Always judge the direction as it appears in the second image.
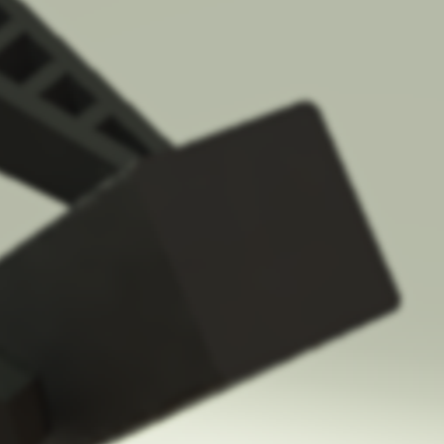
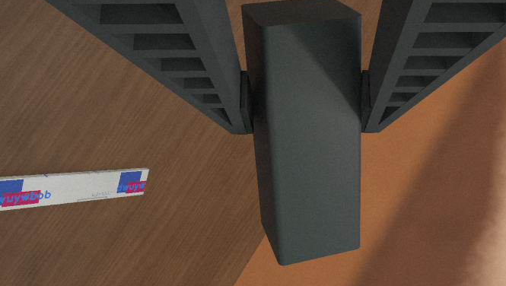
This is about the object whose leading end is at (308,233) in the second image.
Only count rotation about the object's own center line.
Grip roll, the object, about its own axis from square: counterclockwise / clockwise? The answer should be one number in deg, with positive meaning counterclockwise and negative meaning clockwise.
16
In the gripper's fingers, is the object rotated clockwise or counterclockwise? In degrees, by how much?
16 deg counterclockwise
